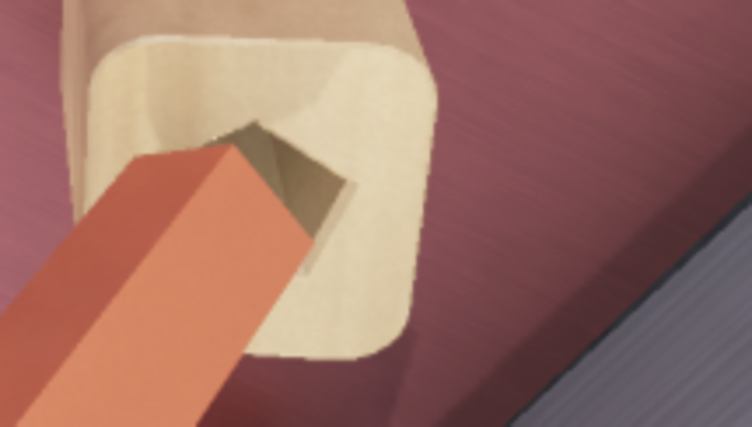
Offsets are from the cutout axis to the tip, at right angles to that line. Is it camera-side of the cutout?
Yes.
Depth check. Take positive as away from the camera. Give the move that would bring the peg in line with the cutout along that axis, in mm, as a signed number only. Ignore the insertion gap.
+4.2
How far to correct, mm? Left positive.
-2.9 mm
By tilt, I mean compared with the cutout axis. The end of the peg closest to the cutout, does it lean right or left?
It leans right.
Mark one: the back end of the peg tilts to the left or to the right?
left
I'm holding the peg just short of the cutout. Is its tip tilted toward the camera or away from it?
Away from the camera.
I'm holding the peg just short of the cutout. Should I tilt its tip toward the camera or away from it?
Toward the camera.
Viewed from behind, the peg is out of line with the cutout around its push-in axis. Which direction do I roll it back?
Counterclockwise
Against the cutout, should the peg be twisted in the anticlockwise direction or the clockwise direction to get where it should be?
anticlockwise
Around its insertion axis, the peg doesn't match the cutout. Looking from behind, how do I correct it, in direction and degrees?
Counter-clockwise by 5°
